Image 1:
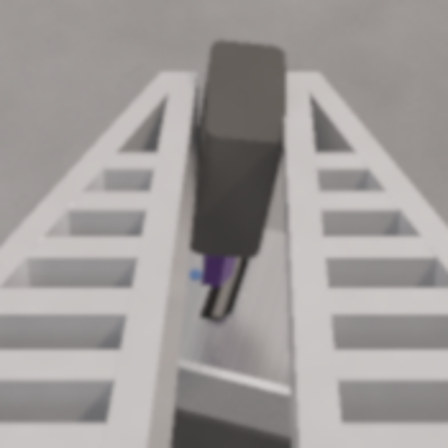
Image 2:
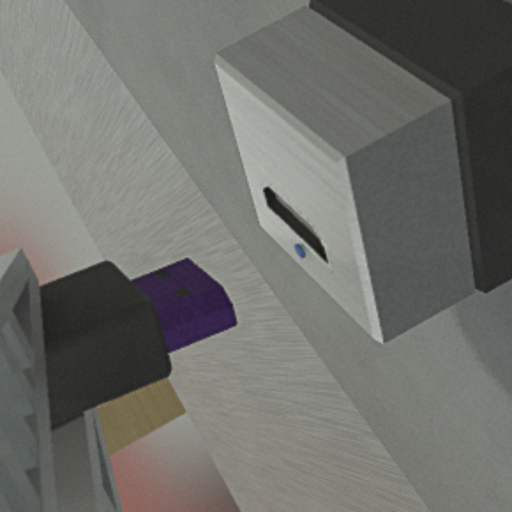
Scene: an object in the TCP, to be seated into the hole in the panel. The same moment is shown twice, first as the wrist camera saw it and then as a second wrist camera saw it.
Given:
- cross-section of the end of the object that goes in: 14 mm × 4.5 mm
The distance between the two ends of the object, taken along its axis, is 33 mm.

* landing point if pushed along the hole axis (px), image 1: (220,298)
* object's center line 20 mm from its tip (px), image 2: (54,348)
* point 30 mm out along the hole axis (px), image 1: (222,156)
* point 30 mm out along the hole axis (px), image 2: (77,337)
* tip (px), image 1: (218,246)
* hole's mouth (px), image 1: (226,282)
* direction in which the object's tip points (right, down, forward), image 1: [-0.14, 0.74, 0.66]
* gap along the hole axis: 14 mm
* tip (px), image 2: (209,286)

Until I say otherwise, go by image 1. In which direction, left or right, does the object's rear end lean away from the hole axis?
right

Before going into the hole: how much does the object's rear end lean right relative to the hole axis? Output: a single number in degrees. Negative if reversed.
8
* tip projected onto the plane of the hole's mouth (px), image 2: (307,233)
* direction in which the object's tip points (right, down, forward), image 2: [0.92, -0.35, 0.15]
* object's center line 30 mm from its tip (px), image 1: (244,107)

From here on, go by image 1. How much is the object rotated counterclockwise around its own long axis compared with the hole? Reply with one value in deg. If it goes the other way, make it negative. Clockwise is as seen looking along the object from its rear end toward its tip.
15

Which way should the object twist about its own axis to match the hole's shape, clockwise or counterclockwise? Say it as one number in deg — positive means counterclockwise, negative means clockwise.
-15

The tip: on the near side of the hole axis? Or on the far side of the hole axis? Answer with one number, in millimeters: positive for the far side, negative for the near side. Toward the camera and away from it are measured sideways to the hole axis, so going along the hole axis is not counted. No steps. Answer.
-3
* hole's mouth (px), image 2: (293,219)
